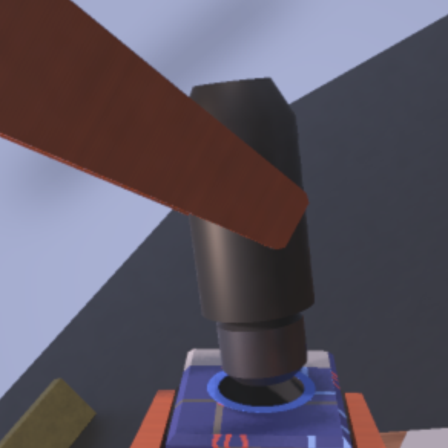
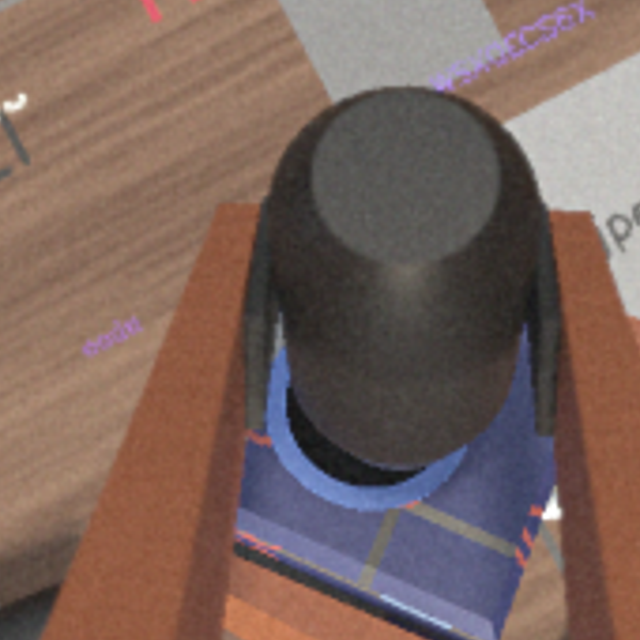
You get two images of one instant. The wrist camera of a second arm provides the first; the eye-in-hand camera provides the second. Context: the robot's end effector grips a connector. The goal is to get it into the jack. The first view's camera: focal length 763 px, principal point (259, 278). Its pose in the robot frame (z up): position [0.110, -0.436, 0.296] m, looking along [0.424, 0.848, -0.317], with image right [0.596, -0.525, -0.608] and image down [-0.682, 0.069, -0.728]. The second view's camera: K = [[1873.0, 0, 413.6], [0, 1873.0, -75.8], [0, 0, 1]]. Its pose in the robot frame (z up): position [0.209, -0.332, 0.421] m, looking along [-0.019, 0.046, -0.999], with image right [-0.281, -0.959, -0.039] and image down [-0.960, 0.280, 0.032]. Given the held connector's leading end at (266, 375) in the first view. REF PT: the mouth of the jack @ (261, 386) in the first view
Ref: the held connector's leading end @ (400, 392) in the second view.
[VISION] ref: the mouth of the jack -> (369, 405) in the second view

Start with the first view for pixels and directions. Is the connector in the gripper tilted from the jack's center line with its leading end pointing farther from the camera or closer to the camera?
closer
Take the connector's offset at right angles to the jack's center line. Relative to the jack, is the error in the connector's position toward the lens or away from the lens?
Toward the lens
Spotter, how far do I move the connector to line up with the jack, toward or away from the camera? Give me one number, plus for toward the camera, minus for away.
-2.5 mm
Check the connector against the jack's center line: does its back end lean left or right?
left
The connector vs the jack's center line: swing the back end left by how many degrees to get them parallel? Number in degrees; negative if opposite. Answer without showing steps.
-7
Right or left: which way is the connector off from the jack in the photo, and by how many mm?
Right, 1.0 mm
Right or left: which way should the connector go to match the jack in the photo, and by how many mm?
Left, 1.0 mm
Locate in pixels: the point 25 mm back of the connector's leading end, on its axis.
(251, 249)
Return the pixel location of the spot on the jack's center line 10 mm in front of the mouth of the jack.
(262, 340)
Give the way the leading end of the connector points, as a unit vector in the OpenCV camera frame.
[0.11, 0.97, 0.22]
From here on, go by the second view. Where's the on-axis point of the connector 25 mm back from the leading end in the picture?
(402, 310)
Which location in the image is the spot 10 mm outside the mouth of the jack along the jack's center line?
(382, 367)
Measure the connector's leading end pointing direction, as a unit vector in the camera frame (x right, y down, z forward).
[-0.01, 0.51, 0.86]
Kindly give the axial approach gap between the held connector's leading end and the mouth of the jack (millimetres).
3.8
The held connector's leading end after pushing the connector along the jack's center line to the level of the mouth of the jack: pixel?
(395, 406)
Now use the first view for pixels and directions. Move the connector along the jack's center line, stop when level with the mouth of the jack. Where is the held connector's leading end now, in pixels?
(266, 392)
